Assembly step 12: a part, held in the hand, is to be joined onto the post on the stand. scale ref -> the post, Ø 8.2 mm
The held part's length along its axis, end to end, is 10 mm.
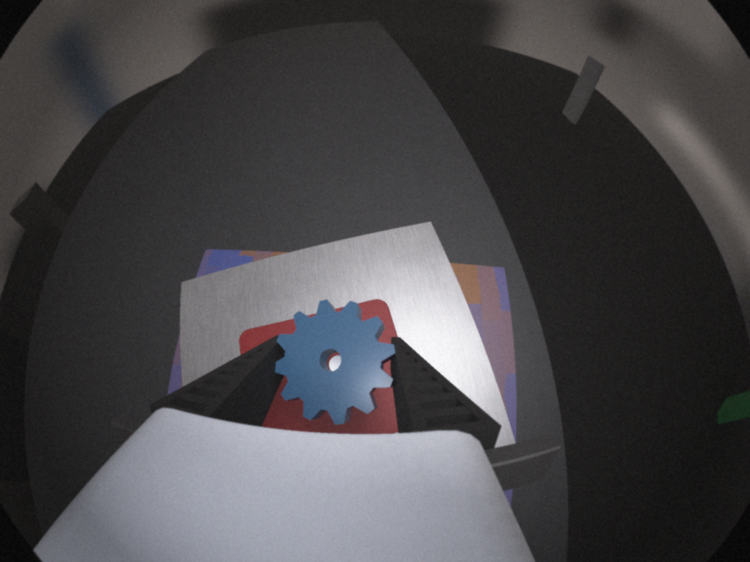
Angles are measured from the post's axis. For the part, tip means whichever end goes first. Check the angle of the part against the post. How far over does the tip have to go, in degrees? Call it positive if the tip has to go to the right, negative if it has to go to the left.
-9°
